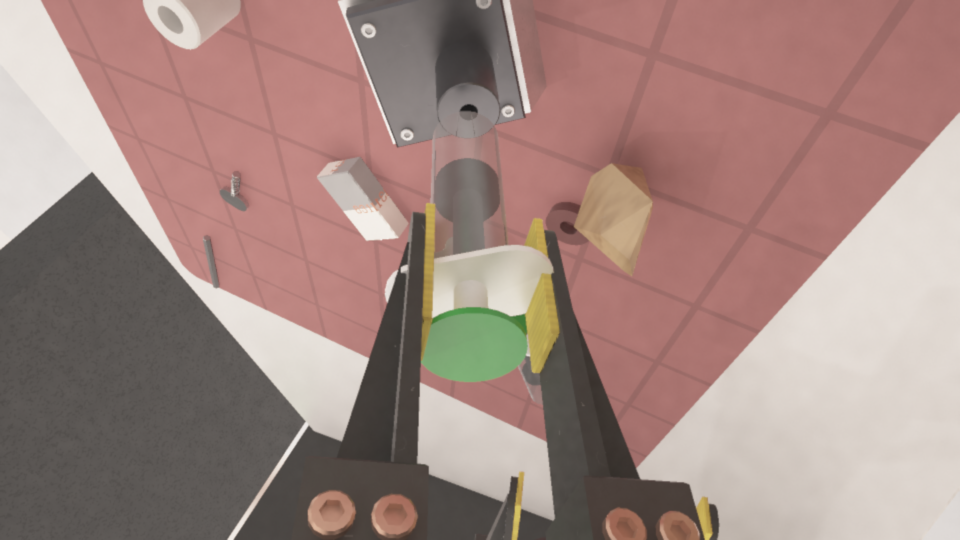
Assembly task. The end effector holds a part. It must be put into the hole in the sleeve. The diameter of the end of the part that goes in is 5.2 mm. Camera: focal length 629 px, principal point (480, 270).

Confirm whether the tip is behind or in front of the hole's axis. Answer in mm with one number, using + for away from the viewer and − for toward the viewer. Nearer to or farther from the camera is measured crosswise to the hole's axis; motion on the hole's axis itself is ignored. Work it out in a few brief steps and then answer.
Tip at (464, 117), hole at (468, 112)
Gap along the axis ≈ 7.9 mm
Pushed straight in, it lands at (463, 102)
Its miss has a component of 10.1 px toward the viewer
Scale that way ≈ 2.99 px/mm
Offset = 10.1 / 2.99 = 3.4 mm
Final answer: -3.4

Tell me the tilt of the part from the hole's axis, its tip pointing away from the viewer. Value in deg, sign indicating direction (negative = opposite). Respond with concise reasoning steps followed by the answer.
If it were straight, the part would be seen about 33° from end-on
It's seen about 32° from end-on
Its tail end leans 33 - 32 = 1° toward the viewer, so its tip points away from the viewer
Final answer: 1

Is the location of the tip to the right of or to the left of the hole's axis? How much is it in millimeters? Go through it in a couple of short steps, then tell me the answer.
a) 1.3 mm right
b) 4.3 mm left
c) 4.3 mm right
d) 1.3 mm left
Tip at (464, 117), hole at (468, 112)
Gap along the axis ≈ 7.9 mm
Pushed straight in, it lands at (463, 102)
Its miss has a component of 4.4 px to the left
Scale that way ≈ 3.41 px/mm
Offset = 4.4 / 3.41 = 1.3 mm
Final answer: d
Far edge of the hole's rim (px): (469, 120)
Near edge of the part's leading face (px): (464, 111)
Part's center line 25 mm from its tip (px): (466, 170)
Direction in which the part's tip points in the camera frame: [-0.03, -0.71, 0.70]
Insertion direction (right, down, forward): [-0.07, -0.72, 0.69]
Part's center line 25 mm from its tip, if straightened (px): (470, 172)
